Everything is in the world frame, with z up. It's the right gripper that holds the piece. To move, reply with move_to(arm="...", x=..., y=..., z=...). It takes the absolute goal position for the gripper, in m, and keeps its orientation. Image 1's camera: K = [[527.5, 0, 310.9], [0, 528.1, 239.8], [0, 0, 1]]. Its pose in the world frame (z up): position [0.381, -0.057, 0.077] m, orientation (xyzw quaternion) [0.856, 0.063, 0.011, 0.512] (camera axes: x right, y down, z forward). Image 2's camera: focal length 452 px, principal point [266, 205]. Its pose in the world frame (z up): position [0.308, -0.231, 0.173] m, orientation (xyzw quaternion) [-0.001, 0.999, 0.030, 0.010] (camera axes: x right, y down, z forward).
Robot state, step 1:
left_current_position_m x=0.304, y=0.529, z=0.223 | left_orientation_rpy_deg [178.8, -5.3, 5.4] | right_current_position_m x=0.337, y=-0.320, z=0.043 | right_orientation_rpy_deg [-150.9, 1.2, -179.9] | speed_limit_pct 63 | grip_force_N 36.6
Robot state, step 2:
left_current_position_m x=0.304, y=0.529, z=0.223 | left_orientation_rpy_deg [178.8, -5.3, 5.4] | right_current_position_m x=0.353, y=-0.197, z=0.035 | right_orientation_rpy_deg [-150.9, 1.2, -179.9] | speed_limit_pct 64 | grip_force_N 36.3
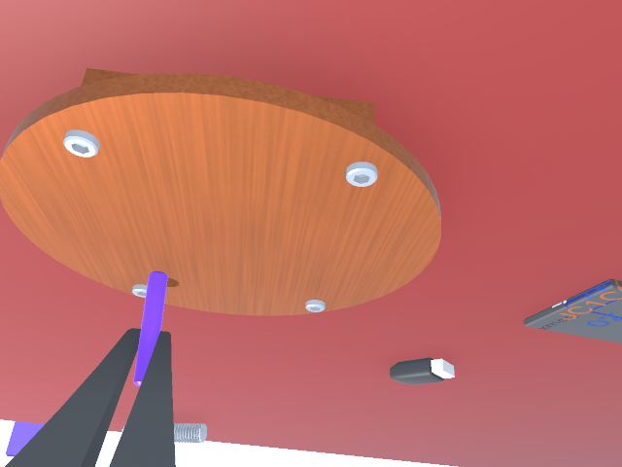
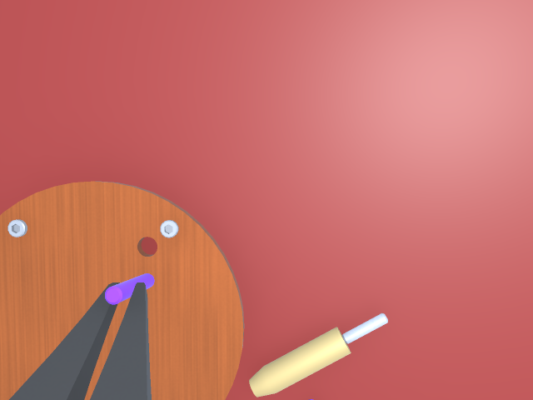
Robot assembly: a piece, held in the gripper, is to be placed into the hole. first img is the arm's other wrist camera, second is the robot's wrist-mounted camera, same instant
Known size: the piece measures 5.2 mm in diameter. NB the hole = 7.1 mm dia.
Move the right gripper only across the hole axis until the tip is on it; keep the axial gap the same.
move_to(arm="right", x=0.354, y=-0.209, z=0.035)
